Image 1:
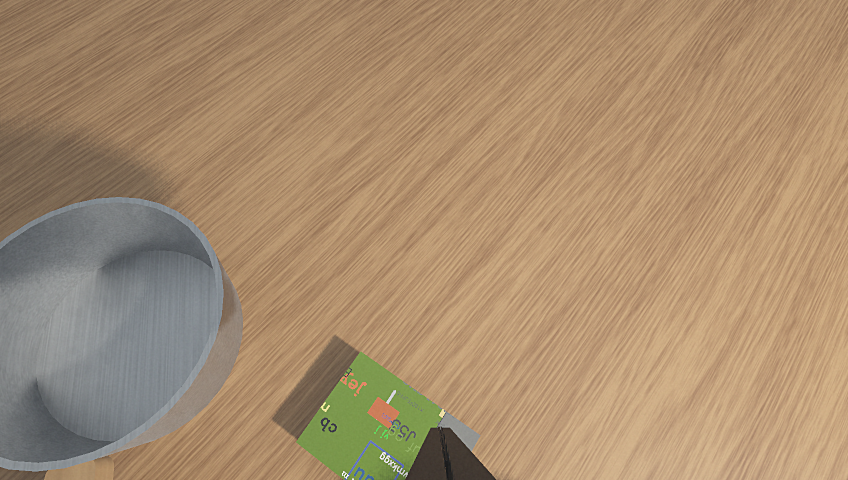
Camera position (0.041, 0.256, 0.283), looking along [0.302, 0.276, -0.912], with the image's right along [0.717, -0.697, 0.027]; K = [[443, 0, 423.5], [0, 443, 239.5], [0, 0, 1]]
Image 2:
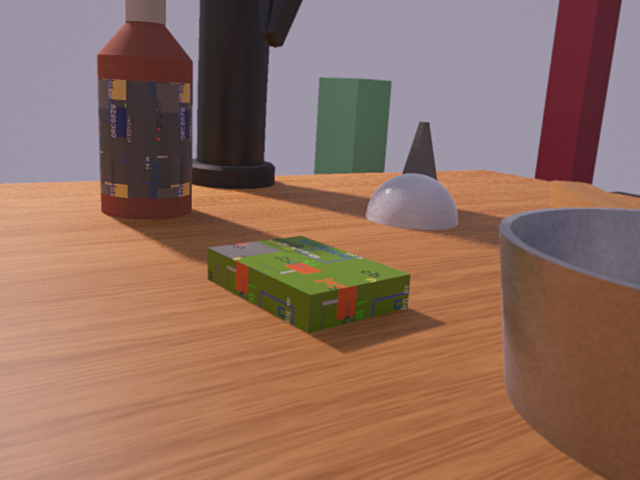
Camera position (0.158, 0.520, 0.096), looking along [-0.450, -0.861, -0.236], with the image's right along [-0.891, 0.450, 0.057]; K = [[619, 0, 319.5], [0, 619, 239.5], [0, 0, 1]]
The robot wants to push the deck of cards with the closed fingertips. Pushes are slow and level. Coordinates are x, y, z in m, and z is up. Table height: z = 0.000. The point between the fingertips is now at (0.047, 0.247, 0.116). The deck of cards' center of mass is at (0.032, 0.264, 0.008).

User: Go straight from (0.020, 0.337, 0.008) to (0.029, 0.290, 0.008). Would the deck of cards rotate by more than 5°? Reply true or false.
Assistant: false
